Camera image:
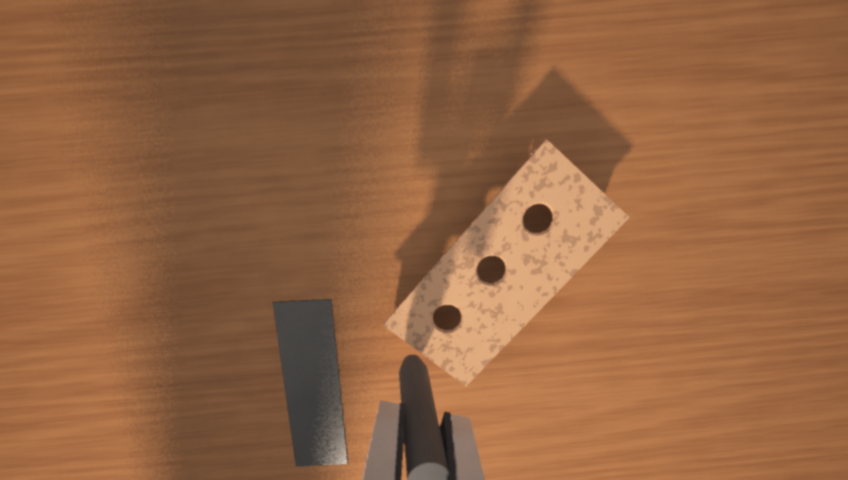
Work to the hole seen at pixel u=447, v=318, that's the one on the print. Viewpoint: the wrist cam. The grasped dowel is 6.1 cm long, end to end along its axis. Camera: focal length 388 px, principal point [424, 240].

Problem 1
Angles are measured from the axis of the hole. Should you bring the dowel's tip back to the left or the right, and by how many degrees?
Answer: The right, 4°

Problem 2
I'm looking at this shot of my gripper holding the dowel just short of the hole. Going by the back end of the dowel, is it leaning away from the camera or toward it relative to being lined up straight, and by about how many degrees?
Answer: Away from the camera, 2°

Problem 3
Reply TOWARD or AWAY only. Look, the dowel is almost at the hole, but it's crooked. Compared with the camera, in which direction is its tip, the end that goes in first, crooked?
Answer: TOWARD

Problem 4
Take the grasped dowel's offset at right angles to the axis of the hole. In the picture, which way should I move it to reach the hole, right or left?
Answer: right

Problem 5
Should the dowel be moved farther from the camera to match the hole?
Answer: No

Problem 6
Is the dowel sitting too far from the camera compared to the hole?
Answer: Yes

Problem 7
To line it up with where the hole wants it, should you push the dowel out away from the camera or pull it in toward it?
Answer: Pull in
